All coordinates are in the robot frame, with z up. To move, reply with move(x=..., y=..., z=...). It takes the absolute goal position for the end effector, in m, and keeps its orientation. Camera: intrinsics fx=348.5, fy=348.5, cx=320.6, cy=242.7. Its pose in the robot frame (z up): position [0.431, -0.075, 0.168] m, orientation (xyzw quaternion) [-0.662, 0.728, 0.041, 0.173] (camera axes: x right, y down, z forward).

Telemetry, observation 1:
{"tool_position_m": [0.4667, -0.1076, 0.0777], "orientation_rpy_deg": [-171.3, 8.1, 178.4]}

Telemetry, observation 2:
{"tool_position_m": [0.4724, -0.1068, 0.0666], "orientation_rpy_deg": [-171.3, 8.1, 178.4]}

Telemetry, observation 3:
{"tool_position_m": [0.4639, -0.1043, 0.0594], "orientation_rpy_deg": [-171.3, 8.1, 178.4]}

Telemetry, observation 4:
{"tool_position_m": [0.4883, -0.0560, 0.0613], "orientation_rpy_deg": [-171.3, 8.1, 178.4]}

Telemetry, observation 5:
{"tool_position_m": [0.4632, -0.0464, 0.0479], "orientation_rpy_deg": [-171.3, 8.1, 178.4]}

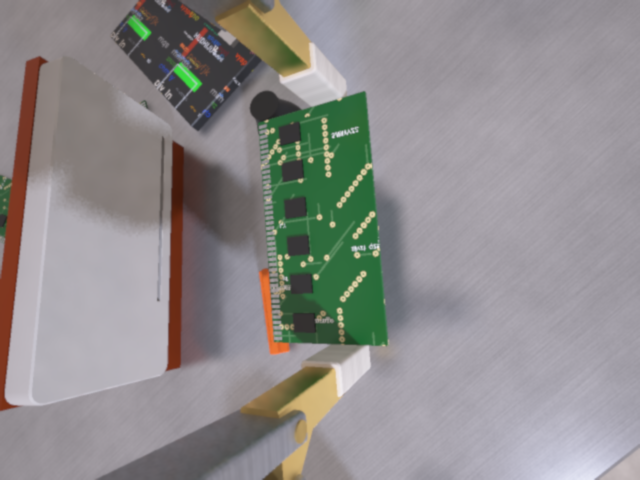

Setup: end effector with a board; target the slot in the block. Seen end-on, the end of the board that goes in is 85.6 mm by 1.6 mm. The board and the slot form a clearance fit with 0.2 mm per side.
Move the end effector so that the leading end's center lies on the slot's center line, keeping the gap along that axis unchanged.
move(x=0.4843, y=-0.0464, z=0.0298)
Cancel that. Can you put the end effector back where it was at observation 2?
move(x=0.4724, y=-0.1068, z=0.0666)
